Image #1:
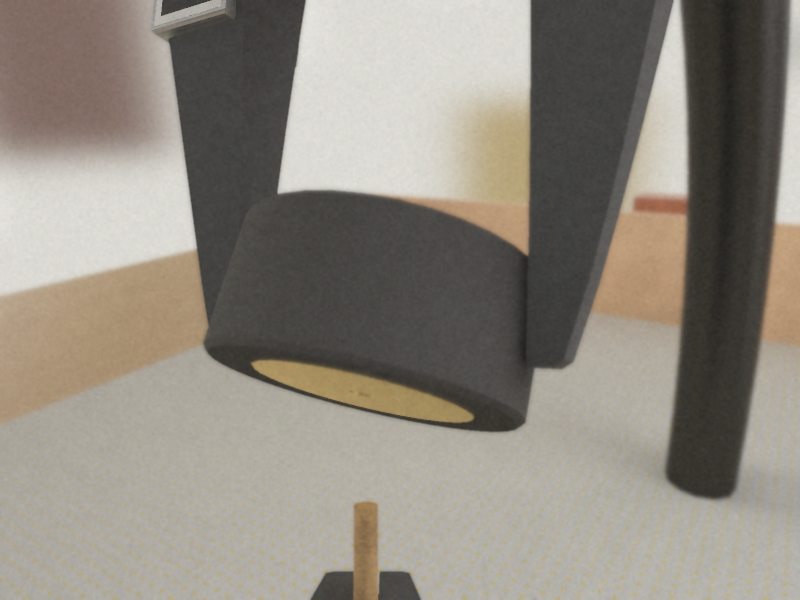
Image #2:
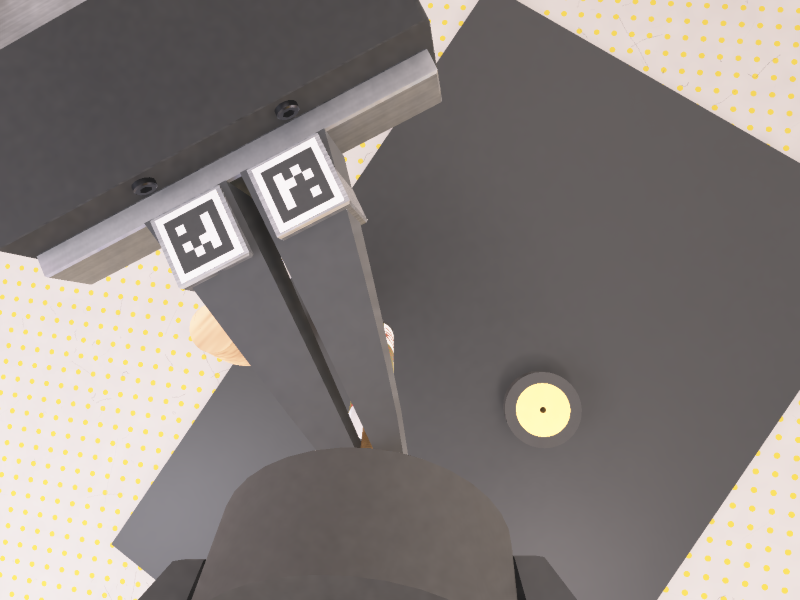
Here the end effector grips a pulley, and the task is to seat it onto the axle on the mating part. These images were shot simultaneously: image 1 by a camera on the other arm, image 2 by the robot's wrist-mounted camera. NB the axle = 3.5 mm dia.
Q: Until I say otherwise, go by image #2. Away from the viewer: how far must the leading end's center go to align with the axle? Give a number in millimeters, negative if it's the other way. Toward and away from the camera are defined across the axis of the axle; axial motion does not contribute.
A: -0.6
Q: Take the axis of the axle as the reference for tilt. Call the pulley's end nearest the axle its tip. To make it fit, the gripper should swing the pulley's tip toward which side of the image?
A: Left
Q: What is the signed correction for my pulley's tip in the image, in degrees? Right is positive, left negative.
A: -3°
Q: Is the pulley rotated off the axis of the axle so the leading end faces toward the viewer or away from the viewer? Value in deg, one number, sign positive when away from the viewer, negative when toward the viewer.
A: -21
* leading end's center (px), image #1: (362, 394)
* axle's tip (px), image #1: (365, 505)
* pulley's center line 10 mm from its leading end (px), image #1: (379, 328)
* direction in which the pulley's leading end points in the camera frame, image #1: [-0.22, 0.93, -0.28]
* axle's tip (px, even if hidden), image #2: (365, 489)
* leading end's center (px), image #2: (366, 544)
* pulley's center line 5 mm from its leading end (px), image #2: (362, 572)
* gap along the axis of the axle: 15.6 mm
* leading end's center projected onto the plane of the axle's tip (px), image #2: (369, 492)
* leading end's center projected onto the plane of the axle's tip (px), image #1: (362, 503)
